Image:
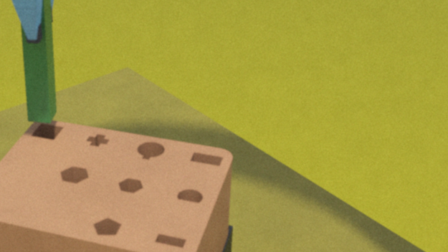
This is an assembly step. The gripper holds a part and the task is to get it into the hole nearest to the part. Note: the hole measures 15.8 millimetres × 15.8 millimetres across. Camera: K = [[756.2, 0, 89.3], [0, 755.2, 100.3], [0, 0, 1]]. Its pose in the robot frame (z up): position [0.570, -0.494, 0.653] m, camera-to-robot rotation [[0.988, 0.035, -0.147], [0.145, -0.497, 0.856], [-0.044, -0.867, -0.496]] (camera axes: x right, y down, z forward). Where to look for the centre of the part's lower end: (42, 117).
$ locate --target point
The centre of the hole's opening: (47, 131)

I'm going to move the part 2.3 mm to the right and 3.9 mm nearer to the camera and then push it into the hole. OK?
Not yet. Tilt the part's top 2.1° nearer to the camera, pivoting on its tip. Turn it 8.7° clockwise, as seen from its top. Then make that move, and guide it straight in.
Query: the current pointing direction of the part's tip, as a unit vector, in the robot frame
[-0.01, -0.04, -1.00]
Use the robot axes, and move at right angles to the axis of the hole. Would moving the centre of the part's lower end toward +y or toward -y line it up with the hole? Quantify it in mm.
3.2 mm -y
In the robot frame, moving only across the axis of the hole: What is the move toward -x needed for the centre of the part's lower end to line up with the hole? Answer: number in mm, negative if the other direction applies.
-3.1
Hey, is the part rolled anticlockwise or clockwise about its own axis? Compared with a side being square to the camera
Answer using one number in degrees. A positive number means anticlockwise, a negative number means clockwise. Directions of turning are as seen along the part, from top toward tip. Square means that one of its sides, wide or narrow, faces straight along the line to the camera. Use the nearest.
-17.5
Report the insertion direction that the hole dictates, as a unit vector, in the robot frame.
[0.00, 0.00, -1.00]
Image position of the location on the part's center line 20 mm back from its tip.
(40, 88)
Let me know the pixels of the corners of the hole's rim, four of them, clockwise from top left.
(41, 123), (63, 127), (53, 140), (30, 136)
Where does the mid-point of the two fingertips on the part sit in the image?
(40, 32)
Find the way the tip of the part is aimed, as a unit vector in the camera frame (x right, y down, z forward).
[0.03, 0.89, 0.46]
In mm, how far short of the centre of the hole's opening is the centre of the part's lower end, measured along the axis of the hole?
8.4 mm
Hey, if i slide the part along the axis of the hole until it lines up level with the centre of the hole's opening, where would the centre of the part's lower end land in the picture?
(43, 128)
